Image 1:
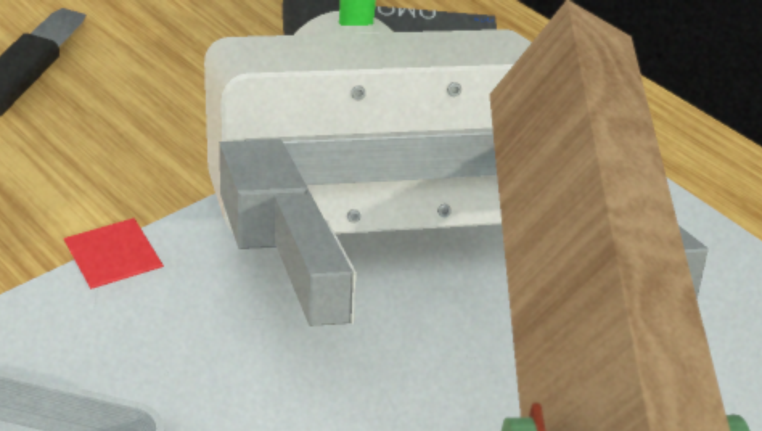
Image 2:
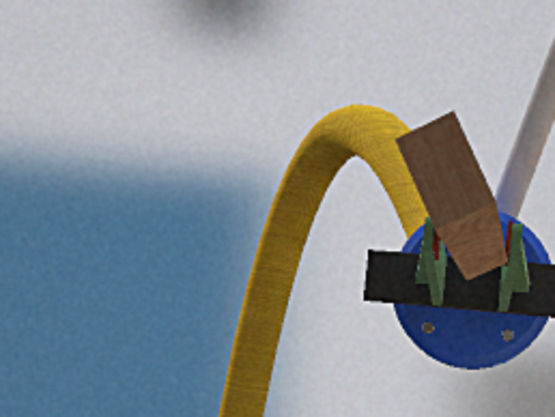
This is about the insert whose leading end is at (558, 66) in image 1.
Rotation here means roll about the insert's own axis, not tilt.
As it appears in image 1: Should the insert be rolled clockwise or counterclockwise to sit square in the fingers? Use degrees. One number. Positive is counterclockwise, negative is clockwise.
+29
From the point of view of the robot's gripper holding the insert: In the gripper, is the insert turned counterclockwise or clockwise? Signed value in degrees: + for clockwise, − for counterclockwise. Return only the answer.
+29
